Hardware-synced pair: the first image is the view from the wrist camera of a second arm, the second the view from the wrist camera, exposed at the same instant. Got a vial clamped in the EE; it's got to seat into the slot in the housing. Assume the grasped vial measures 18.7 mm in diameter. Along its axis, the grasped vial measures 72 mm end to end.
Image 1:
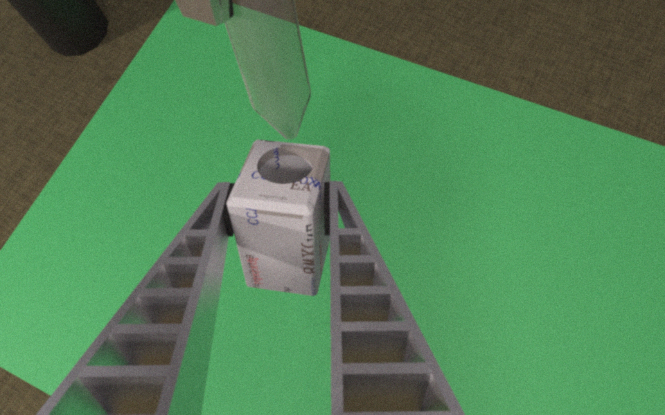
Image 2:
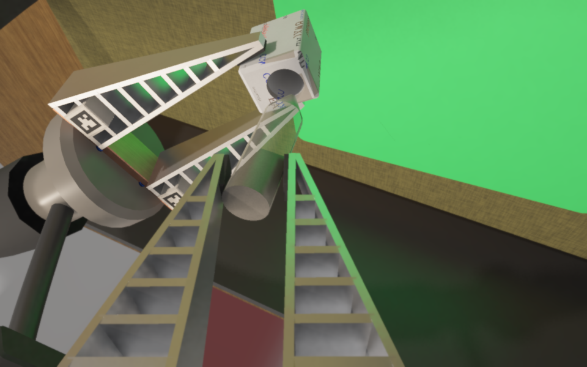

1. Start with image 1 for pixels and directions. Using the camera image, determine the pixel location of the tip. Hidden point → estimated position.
x=290, y=134
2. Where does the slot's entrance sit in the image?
x=285, y=164
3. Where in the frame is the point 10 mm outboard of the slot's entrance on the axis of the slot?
x=282, y=141
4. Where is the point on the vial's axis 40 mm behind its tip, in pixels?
x=263, y=29
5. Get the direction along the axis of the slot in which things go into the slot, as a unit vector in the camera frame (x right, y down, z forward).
[0.01, 0.69, 0.73]
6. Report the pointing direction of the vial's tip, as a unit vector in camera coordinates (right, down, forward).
[0.11, 0.58, 0.81]
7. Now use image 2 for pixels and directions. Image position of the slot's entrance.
x=285, y=85
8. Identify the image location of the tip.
x=291, y=98
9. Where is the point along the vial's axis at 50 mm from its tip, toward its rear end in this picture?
x=262, y=165
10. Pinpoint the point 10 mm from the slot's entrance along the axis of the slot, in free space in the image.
x=283, y=97
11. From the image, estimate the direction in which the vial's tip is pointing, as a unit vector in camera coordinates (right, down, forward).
[0.24, -0.68, 0.69]
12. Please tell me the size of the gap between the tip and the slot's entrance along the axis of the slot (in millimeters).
10.3 mm
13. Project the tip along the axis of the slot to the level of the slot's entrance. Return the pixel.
x=293, y=86
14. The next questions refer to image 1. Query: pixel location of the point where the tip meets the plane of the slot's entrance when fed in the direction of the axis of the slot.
x=292, y=158
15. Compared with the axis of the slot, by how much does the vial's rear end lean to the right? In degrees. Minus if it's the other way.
-7
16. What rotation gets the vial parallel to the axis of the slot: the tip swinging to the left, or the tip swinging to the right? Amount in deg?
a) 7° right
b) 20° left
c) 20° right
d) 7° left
d
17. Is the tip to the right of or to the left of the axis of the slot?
Right
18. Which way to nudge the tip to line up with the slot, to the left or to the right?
Left
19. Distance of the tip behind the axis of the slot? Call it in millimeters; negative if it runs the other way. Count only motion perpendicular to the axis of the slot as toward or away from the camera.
3.0
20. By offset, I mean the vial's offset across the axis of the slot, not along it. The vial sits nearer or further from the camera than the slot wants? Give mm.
Further, 3.0 mm.
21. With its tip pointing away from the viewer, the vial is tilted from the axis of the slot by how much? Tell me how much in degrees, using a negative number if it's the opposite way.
7
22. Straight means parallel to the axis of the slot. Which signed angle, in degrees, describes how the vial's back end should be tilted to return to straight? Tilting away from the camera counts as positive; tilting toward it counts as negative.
+7°
